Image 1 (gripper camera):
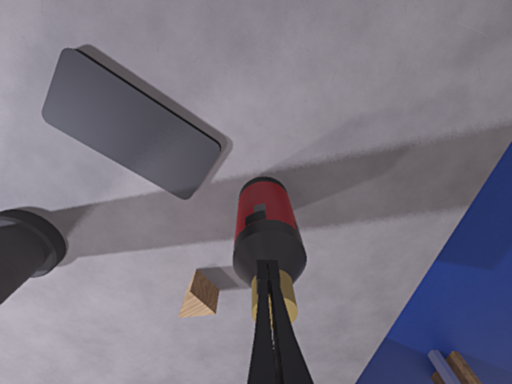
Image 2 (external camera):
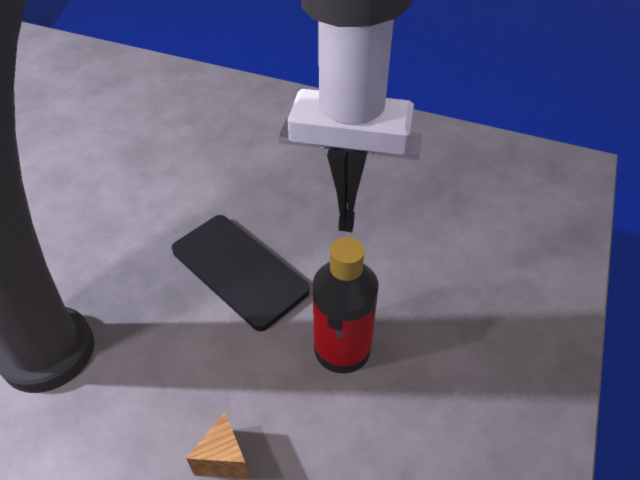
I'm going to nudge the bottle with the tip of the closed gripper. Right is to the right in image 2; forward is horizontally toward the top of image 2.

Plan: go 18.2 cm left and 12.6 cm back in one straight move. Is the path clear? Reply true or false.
true
